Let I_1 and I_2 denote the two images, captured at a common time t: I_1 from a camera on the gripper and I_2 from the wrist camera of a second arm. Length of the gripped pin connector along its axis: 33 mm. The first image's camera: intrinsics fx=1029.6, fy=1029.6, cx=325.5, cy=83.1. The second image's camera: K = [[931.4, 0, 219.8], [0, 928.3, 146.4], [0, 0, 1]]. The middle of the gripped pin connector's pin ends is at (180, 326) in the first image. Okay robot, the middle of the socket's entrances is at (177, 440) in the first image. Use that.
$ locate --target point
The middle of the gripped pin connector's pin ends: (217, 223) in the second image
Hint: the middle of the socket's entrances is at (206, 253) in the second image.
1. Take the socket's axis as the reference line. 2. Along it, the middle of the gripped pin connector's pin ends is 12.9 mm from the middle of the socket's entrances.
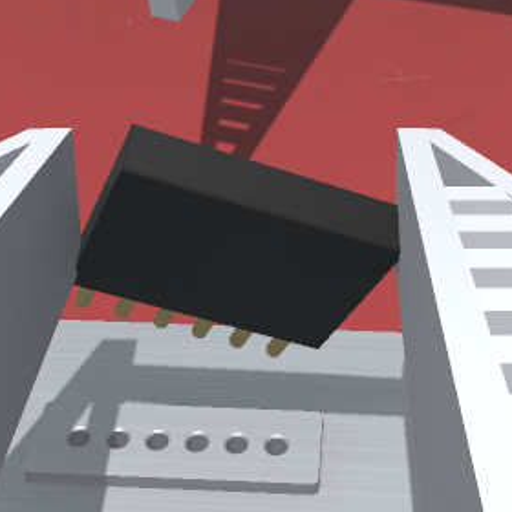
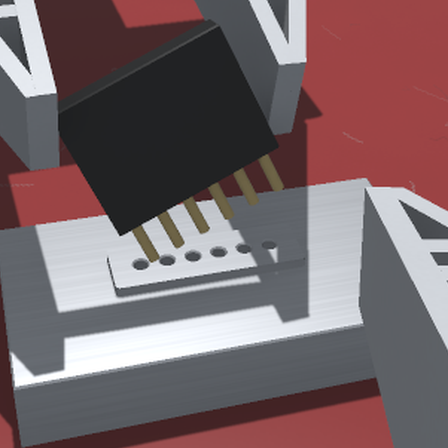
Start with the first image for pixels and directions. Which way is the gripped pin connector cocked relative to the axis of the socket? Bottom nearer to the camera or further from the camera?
further

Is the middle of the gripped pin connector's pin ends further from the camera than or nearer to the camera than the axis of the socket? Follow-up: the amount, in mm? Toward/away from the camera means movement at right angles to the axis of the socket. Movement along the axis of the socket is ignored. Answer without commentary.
6.9 mm further

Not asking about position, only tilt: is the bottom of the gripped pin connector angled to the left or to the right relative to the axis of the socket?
left

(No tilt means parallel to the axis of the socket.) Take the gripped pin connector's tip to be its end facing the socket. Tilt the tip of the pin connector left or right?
Right

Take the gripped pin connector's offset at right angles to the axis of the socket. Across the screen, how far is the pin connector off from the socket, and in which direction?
1.7 mm to the right

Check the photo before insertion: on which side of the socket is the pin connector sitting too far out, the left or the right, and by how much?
The right, 1.7 mm

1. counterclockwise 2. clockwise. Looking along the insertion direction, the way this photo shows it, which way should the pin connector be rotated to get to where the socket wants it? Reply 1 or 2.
2

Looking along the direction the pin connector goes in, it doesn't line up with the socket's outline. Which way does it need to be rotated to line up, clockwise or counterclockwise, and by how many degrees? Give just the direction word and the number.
clockwise 3
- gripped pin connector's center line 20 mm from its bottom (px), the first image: (231, 248)
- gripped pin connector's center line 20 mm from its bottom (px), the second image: (166, 130)
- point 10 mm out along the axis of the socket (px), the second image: (207, 212)
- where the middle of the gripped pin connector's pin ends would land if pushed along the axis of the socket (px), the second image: (215, 278)
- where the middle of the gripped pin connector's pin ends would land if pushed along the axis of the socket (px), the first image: (186, 397)

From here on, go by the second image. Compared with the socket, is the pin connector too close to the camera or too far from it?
Too close

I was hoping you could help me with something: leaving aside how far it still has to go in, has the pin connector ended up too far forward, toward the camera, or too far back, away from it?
forward
